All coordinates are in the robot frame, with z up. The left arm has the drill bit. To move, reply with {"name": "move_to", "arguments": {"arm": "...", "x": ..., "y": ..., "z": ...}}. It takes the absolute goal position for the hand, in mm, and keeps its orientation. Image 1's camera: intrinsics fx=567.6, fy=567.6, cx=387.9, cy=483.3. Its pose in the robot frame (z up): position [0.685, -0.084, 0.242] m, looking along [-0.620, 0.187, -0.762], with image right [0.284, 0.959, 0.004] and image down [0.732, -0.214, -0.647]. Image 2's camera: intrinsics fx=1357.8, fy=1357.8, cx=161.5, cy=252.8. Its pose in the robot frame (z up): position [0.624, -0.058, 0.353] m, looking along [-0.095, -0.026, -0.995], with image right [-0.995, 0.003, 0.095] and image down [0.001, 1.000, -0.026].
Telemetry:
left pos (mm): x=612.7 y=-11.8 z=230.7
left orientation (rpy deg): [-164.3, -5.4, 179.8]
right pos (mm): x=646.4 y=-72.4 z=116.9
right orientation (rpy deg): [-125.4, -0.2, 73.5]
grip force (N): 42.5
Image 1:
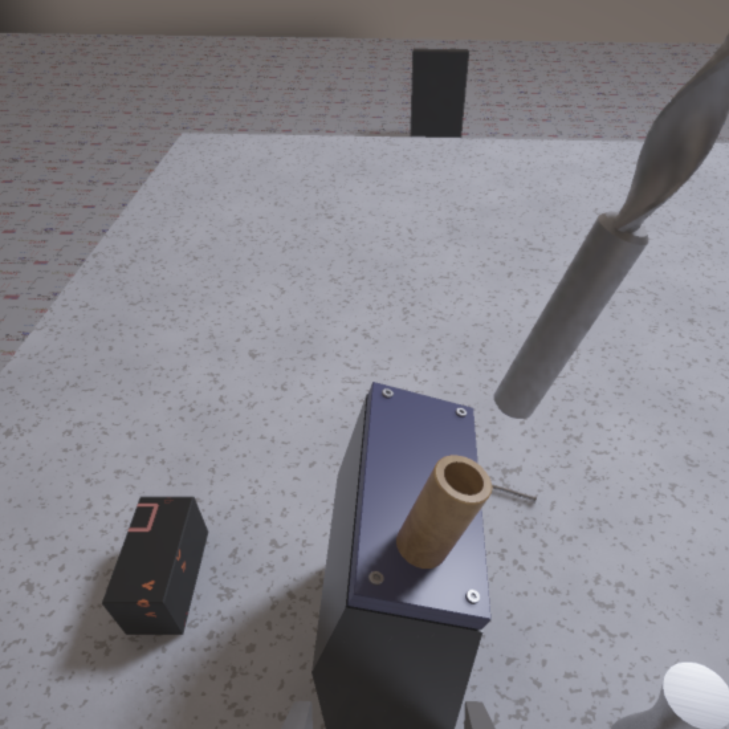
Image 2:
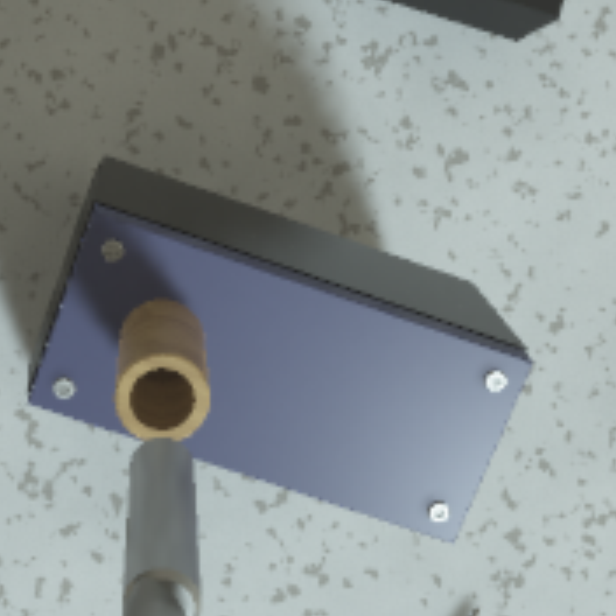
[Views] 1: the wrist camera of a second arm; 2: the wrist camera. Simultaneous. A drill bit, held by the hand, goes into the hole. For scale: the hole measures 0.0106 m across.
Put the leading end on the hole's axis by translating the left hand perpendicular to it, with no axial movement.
{"name": "move_to", "arguments": {"arm": "left", "x": 612.7, "y": -12.4, "z": 230.9}}

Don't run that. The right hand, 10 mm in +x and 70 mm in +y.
{"name": "move_to", "arguments": {"arm": "right", "x": 656.4, "y": -2.4, "z": 116.9}}

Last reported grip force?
42.5 N
